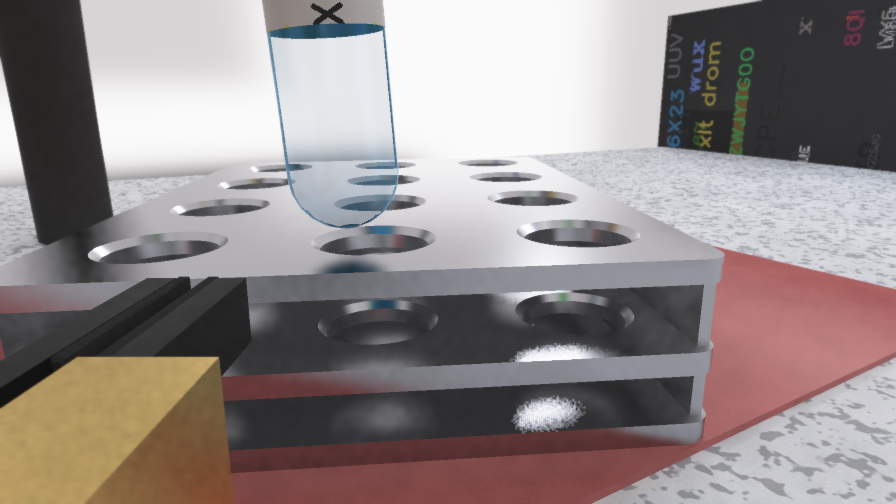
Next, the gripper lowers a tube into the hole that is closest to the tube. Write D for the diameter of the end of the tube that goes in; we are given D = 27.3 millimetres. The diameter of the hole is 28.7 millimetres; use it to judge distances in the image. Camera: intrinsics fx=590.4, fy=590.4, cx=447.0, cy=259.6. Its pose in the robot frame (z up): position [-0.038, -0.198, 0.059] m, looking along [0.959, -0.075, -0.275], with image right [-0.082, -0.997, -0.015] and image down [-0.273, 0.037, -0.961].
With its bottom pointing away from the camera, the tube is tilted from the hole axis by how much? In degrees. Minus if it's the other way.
-1
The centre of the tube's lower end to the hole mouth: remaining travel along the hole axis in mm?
5 mm
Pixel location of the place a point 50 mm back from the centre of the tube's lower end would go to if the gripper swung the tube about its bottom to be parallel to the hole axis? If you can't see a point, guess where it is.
(336, 14)
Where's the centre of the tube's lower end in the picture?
(349, 226)
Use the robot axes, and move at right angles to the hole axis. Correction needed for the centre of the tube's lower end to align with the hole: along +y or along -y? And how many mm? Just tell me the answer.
-y, 6 mm
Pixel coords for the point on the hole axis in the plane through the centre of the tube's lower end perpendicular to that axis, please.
(373, 221)
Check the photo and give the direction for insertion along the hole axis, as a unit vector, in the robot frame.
[0.00, 0.00, -1.00]
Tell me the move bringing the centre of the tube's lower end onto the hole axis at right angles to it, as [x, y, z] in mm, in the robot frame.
[4.7, -5.8, 0.0]
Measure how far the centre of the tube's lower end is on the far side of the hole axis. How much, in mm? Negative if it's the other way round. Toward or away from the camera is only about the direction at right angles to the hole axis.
-4
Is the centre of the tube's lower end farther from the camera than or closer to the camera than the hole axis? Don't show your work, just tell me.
Closer
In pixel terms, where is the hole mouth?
(374, 239)
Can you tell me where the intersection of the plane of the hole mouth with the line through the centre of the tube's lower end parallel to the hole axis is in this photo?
(351, 244)
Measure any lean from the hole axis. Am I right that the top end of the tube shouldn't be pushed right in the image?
No
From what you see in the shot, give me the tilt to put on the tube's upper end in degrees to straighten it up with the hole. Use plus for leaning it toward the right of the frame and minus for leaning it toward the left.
3°
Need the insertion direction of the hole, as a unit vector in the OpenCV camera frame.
[0.01, 0.96, 0.27]
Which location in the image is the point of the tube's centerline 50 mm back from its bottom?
(325, 15)
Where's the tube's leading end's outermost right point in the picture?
(360, 225)
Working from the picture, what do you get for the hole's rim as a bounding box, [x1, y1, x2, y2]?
[319, 227, 428, 253]
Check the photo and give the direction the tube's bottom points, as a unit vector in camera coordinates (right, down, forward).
[0.07, 0.96, 0.26]
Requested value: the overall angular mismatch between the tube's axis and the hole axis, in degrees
3°
